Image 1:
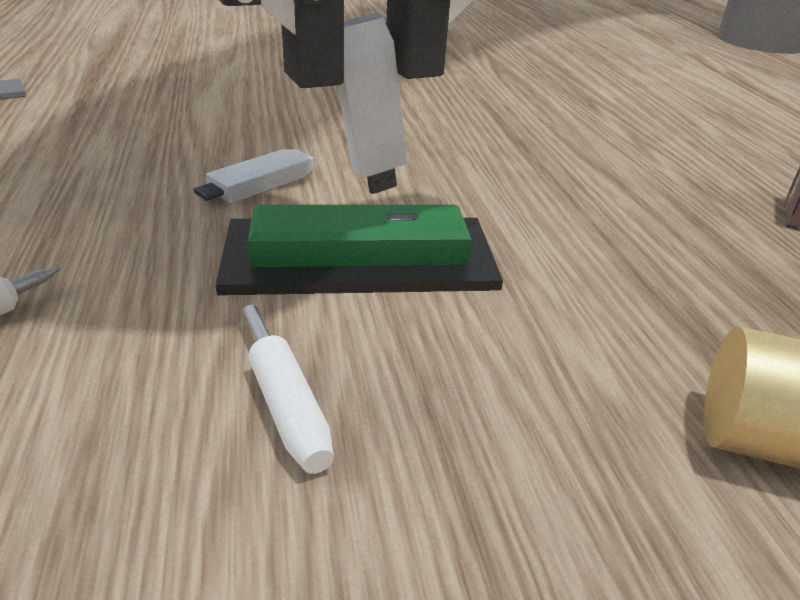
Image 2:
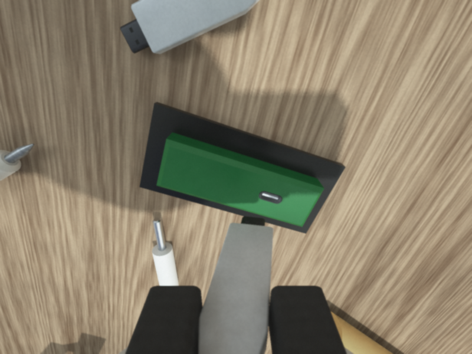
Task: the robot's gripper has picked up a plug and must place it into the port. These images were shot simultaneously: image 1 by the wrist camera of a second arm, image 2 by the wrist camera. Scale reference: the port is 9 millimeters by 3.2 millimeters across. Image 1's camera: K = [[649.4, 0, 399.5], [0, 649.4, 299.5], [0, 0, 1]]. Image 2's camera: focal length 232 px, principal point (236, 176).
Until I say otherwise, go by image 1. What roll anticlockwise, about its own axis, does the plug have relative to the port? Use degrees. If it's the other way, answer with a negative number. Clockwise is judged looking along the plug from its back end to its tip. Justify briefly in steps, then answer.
Across its tip, its midline runs from (369, 193) to (396, 184)
Matched to the port, that would run from (368, 191) to (397, 186)
So it's rolled about 19° anticlockwise
Answer: 19
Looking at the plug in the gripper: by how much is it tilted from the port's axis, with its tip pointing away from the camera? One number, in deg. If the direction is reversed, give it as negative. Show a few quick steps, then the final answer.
Tip at (383, 188)
30 mm back along its center line: (368, 84)
If it were straight, that would be at (387, 81)
The difference has a component of 2.9 px nearer to the camera
At about 1.26 px/mm, that's 2.9 / 1.26 = 2.3 mm
Its back end leans asin(2.3 / 30) = 4° that way, so its tip points further from the camera
Answer: 4
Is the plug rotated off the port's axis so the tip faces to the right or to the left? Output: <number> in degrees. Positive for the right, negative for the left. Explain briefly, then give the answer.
Tip at (383, 188)
30 mm back along its center line: (368, 84)
If it were straight, that would be at (387, 81)
The difference has a component of 18.8 px to the left
At about 3.98 px/mm, that's 18.8 / 3.98 = 4.7 mm
Its back end leans asin(4.7 / 30) = 9° that way, so its tip points to the right
Answer: 9
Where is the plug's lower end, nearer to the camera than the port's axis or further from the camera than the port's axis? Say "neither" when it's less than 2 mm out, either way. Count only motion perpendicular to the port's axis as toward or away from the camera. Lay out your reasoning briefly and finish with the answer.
Image 1: tip at (383, 188), port at (401, 217)
Image 2: tip at (253, 219), port at (270, 197)
Let g be the gap along the axis, d the offset away from image 1's camera, and s the offset to the right in image 1
s ≈ -5.7 mm
In image 1 it looks 7.5 mm out along the axis: 0.88 g + 0.48 d + 0.01 s = 7.5
In image 2 it looks 6.2 mm out along the axis: 0.53 g - 0.64 d + 0.56 s = 6.2
Solving: g = 11.4 mm, d = -5.2 mm
Answer: Nearer
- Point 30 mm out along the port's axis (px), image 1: (407, 118)
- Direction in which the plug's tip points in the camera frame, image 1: [0.11, 0.76, 0.64]
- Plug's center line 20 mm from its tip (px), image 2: (245, 262)
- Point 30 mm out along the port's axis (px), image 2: (284, 253)
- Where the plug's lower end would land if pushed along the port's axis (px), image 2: (251, 202)
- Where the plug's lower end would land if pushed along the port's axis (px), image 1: (381, 224)
